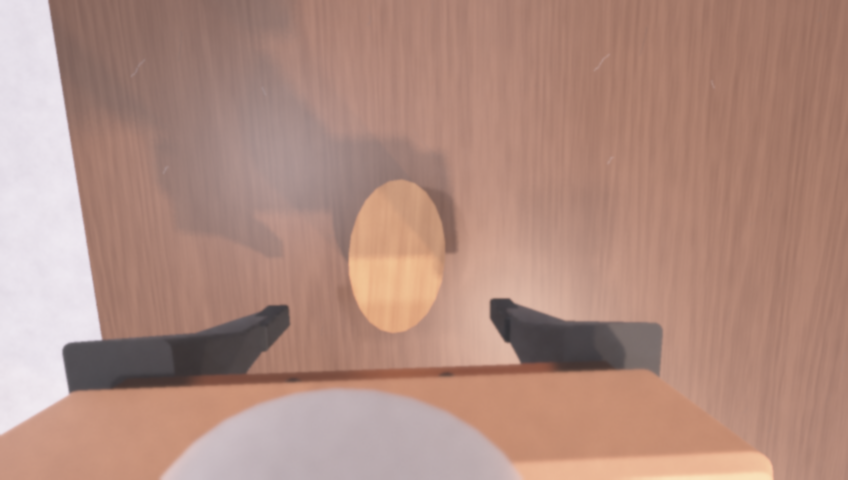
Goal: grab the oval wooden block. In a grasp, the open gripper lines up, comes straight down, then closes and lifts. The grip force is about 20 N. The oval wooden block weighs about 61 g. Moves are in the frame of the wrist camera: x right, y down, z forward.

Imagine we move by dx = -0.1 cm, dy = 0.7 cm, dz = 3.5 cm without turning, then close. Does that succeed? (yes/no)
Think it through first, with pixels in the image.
Open fingertips: (313, 313) and (474, 308)
Their height above the table: 1.6 cm
Way in: clear.
The fingers overlap it by 2.7 cm from their tips.
They meet a corner or a slope.
That's too steep for friction to hold.
Answer: no
